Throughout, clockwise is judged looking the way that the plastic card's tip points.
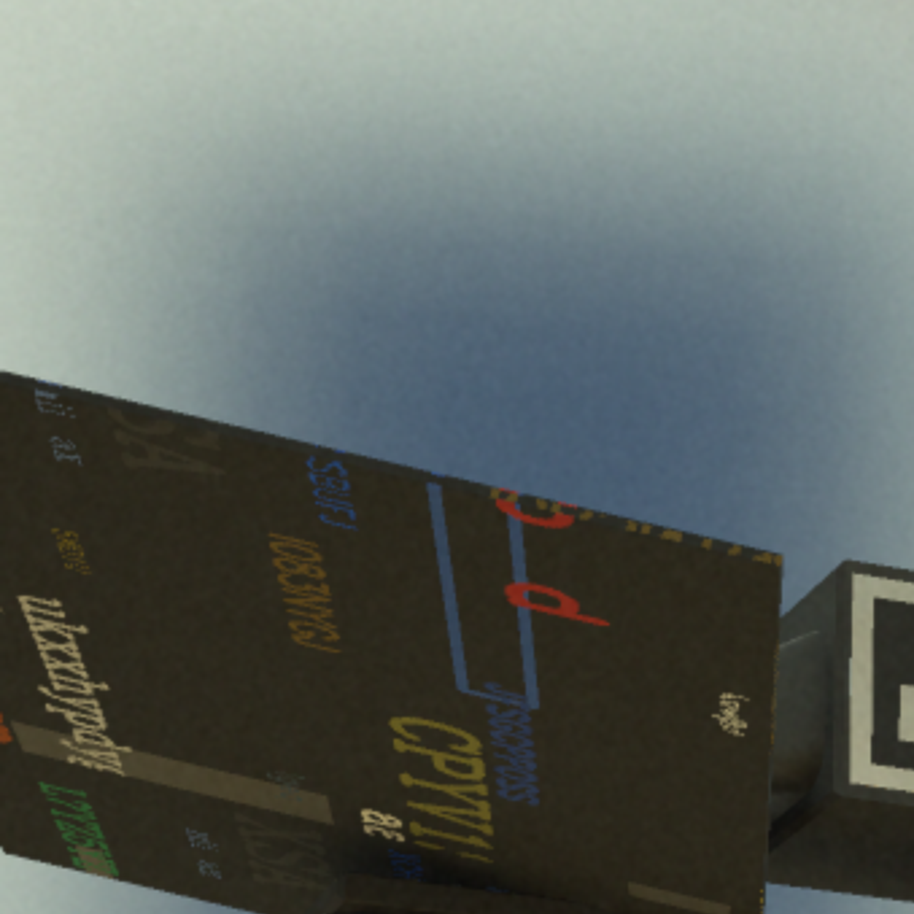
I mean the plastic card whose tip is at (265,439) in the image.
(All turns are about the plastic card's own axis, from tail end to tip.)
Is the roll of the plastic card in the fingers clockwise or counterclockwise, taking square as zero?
counterclockwise
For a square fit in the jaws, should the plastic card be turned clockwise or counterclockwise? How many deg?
13 degrees clockwise
